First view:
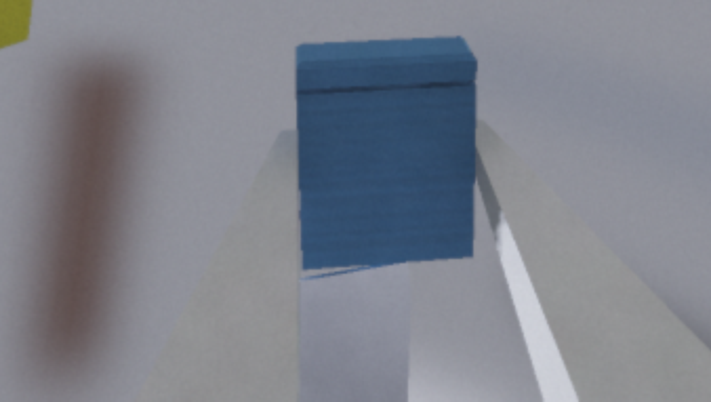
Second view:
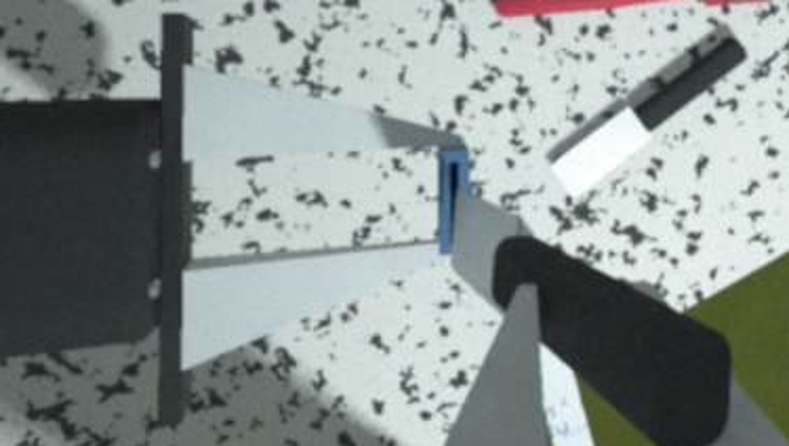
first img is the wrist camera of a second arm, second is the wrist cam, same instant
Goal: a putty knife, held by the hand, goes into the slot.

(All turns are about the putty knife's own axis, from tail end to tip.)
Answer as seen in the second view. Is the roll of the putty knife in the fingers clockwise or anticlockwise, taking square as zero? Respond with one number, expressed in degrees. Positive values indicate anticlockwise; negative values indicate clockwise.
-6

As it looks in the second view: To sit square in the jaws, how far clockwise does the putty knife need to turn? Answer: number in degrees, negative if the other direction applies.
-6

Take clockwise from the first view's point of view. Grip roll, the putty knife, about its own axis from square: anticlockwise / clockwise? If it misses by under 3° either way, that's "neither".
anticlockwise
